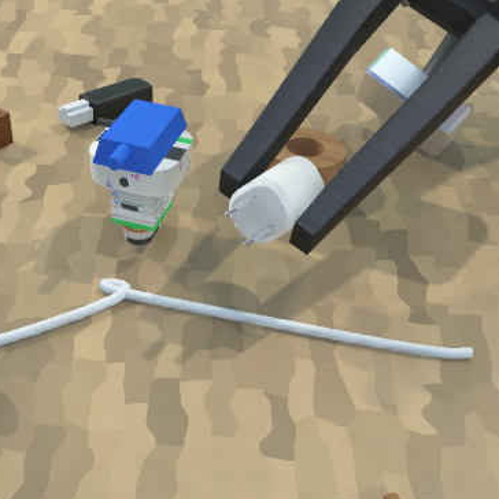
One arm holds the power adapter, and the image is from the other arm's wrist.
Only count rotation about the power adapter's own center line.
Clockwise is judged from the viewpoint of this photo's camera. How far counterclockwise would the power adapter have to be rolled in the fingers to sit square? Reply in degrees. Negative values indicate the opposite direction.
28

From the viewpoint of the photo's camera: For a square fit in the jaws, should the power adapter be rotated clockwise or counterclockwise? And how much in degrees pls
counterclockwise, 28 degrees
